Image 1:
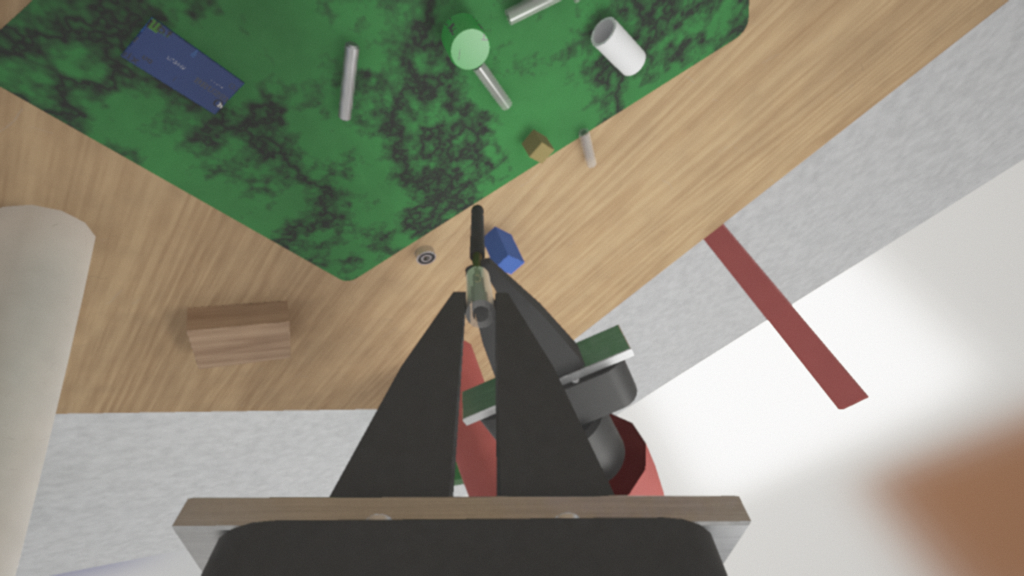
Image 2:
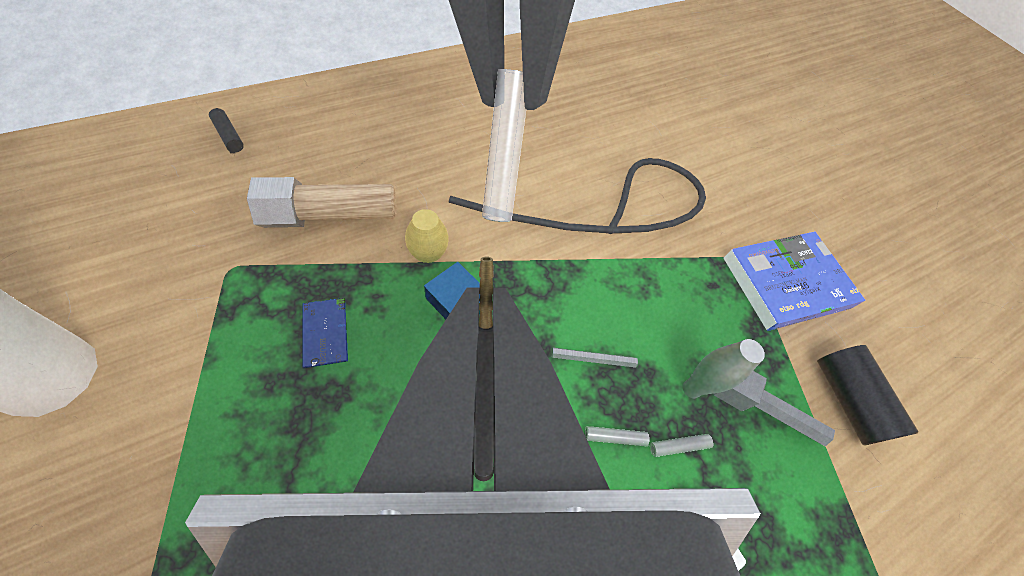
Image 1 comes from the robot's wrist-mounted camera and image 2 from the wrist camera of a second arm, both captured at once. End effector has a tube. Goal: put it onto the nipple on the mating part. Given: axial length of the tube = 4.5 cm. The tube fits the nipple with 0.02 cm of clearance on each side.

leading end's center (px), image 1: (477, 277)
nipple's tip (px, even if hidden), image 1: (477, 278)
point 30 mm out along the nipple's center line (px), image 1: (476, 310)
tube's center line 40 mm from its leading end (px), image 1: (480, 309)
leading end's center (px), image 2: (496, 218)
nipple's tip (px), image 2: (486, 259)
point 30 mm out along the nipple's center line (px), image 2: (487, 169)
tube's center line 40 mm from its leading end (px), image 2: (512, 89)
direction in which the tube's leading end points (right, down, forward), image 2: [-0.13, 0.93, 0.34]
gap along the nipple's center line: 12.4 mm
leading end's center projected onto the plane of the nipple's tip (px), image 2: (495, 252)
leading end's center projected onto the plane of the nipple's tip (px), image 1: (477, 265)

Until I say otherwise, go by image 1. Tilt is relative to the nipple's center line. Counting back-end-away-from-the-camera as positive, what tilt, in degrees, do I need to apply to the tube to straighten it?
9 degrees

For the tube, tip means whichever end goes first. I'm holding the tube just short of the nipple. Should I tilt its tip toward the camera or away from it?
Toward the camera.

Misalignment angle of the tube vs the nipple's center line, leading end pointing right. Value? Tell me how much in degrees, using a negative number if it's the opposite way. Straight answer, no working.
-1

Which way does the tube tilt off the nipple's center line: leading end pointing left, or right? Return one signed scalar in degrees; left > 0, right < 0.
1

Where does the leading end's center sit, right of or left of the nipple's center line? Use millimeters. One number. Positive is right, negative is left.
0.2

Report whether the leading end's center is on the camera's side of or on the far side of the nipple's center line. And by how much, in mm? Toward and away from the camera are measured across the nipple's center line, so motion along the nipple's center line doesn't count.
camera's side, 6.4 mm

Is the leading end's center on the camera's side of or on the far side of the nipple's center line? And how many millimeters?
camera's side, 6.4 mm
